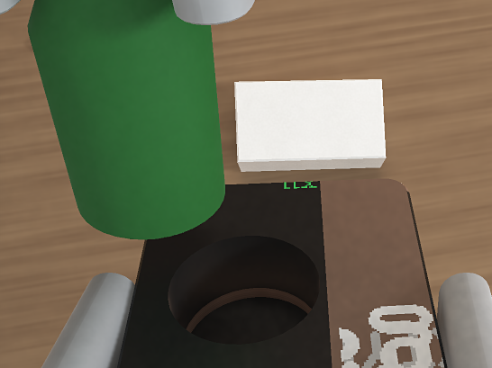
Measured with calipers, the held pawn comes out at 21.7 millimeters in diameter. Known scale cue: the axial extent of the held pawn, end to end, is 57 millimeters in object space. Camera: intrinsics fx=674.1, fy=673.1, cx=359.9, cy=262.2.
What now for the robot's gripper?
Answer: Tilt the held pawn's back end 3° left, pivoting on its leading end. Shift the held pawn 10.9 mm right and 9.4 mm to the near side. Then guide it straight in.
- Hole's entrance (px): (244, 285)
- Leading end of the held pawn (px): (153, 194)
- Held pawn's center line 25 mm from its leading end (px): (124, 38)
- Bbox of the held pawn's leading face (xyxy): [81, 156, 222, 239]
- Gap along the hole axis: 13.8 mm
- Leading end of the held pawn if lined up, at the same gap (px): (234, 220)
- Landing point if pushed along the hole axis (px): (169, 259)
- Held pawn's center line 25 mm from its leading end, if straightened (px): (113, 39)
